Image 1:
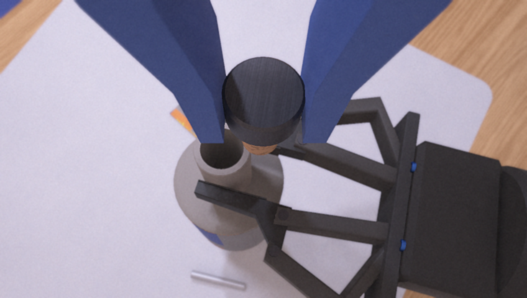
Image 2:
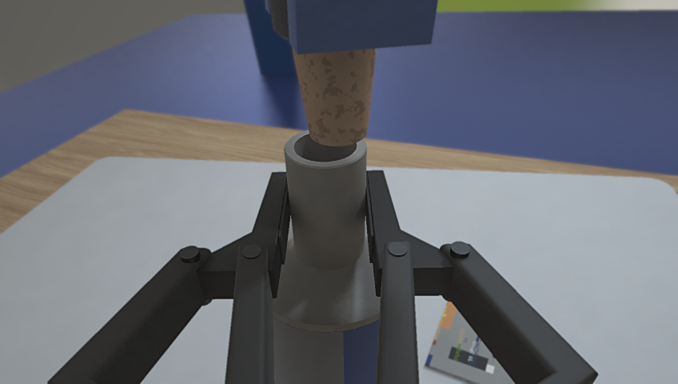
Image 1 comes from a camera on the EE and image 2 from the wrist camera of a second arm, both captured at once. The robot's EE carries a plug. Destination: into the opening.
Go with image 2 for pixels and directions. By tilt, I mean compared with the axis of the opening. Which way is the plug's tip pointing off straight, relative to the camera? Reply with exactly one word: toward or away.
away
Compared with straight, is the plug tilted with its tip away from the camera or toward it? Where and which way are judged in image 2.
It's tilted with its tip away from the camera.
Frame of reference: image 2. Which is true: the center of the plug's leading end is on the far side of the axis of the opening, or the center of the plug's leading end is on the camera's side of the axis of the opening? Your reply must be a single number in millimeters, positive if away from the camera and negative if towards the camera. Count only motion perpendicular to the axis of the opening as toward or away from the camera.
-15.2
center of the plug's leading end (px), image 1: (260,138)
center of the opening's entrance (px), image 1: (221,148)
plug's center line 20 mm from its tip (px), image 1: (262,116)
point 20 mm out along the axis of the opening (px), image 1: (217,128)
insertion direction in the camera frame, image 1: [-0.02, 0.36, 0.93]
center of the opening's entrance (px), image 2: (325,145)
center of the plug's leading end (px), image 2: (338,131)
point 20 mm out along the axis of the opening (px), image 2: (322,76)
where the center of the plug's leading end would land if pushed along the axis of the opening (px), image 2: (339,174)
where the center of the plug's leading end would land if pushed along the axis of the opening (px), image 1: (259,149)
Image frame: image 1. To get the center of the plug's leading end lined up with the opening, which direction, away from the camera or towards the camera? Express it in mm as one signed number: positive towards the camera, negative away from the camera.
-2.1
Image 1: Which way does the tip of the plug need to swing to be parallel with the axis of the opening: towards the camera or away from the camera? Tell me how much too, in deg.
2° towards
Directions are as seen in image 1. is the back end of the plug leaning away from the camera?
no
